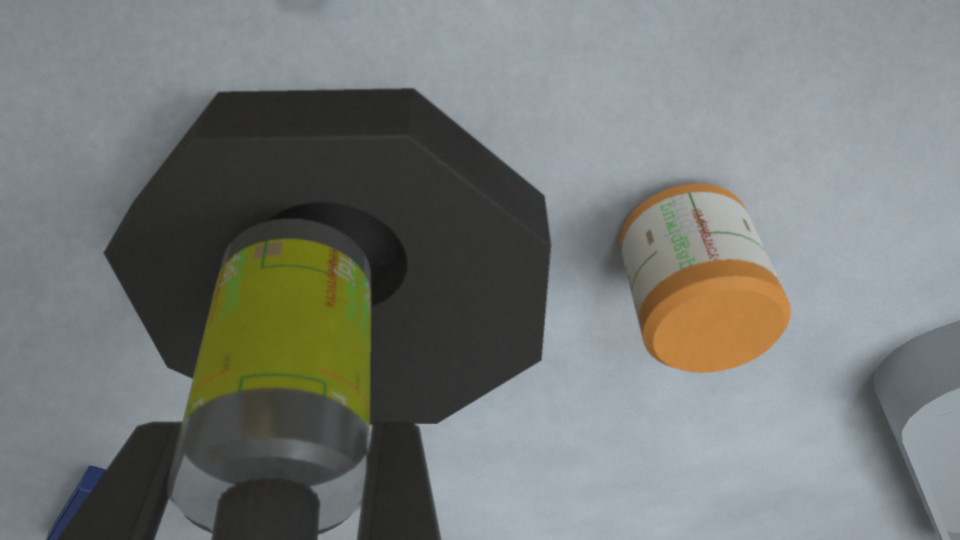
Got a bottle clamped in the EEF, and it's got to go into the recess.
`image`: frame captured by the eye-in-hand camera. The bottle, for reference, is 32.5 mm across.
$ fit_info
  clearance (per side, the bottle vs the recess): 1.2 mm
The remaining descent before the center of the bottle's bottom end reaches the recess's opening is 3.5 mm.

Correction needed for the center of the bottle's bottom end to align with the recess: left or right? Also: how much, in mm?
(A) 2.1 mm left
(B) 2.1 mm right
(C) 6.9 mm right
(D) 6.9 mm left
C
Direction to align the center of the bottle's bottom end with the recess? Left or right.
Right
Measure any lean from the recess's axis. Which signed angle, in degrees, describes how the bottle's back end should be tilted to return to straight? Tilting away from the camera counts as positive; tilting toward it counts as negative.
+3°
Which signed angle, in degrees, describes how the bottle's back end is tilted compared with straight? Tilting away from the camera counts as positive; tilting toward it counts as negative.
-3°
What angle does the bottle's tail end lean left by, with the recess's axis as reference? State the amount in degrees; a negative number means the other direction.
-5
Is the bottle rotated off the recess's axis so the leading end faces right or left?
Left
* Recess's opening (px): (332, 260)
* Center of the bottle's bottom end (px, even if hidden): (298, 268)
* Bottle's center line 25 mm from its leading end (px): (288, 353)
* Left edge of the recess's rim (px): (256, 243)
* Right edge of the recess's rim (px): (404, 277)
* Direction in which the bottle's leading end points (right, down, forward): [-0.11, -0.68, 0.72]
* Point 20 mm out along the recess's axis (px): (318, 326)
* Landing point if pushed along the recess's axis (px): (301, 258)
